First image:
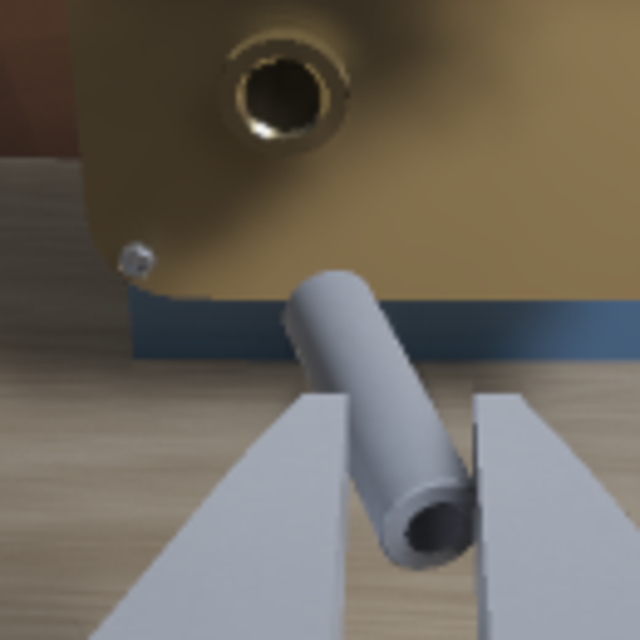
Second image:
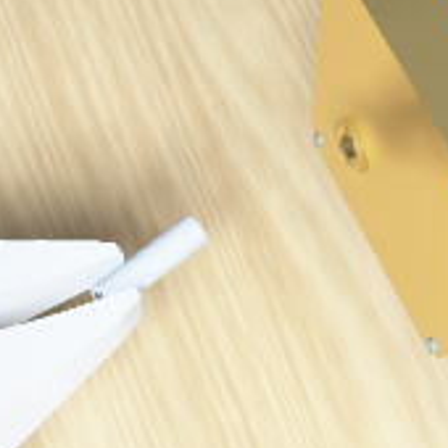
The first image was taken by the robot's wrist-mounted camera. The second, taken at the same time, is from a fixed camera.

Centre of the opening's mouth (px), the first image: [282, 98]
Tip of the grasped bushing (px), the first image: [328, 310]
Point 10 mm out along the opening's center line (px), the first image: [275, 140]
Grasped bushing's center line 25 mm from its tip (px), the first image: [421, 501]
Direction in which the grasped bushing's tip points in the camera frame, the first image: [-0.30, -0.41, 0.86]
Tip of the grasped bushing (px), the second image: [195, 229]
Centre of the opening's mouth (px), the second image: [346, 147]
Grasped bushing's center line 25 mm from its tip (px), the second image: [111, 293]
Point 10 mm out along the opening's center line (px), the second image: [309, 161]
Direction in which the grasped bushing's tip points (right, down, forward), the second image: [0.72, -0.49, 0.49]
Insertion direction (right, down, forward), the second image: [0.90, -0.29, 0.34]
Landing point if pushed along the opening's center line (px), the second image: [359, 169]
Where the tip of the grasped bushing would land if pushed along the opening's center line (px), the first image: [347, 94]
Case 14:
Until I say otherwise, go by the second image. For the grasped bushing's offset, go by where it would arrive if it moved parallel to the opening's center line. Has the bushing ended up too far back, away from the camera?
No
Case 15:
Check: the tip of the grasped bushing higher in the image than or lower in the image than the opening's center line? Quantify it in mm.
Lower, 6 mm
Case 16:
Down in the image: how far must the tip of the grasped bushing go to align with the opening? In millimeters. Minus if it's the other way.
-6
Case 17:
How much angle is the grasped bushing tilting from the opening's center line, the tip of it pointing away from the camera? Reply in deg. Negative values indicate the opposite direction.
8.8
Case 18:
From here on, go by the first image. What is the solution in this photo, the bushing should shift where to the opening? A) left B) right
A
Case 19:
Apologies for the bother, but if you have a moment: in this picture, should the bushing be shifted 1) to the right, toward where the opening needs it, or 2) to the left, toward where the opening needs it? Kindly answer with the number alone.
2
